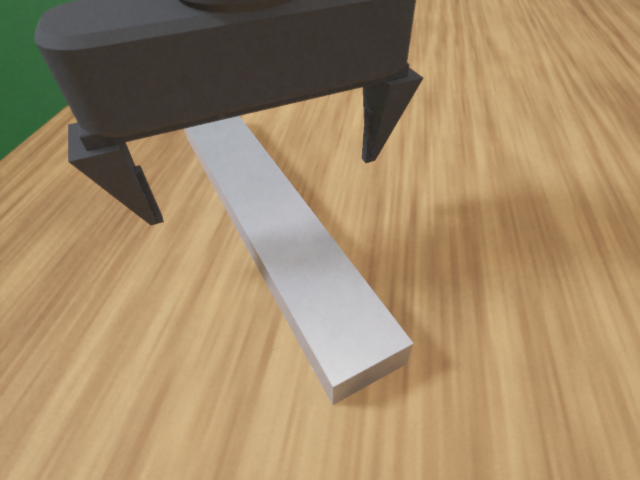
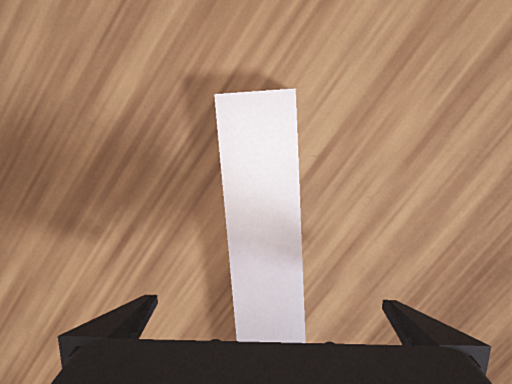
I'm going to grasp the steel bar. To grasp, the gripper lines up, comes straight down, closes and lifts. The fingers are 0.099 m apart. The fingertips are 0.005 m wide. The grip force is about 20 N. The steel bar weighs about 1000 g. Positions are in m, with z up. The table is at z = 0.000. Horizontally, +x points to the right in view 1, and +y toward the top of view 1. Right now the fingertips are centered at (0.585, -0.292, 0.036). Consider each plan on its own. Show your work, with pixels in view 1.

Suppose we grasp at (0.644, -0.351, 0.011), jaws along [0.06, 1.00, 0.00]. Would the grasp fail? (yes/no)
Open fingertips: (416, 458) and (396, 238)
Their height above the table: 0.011 m
Way in: clear.
The fingers overlap it by 0.007 m from their tips.
They meet a corner or a slope.
That's too steep for friction to hold.
Answer: yes

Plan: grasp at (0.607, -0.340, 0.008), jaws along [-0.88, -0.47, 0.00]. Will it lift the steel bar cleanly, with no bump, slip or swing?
Open fingertips: (207, 357) and (406, 264)
Their height above the table: 0.008 m
Way in: clear.
The fingers overlap it by 0.010 m from their tips.
Width at the pads: 0.035 m
Once gripped, the pads press on it head-on.
Weight: about 1000 g
Center of mass: (265, 209), 0.068 m horizontally from the middle of where it's gripped
That's more twist than the pads can resist.
Answer: No
